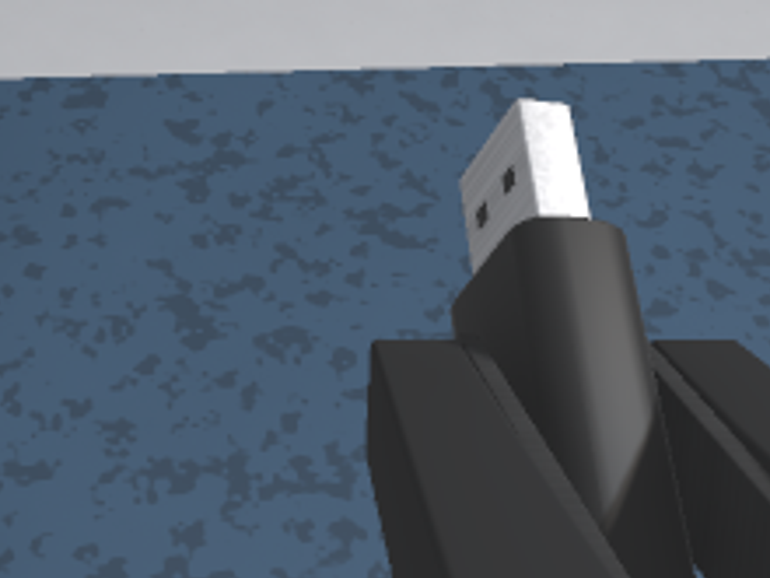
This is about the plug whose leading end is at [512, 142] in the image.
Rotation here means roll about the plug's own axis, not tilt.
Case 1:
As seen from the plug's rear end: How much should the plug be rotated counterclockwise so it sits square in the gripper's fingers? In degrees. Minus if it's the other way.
11.3
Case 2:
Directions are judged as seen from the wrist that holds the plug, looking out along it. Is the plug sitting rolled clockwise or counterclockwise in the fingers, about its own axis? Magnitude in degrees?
clockwise, 11.3 deg
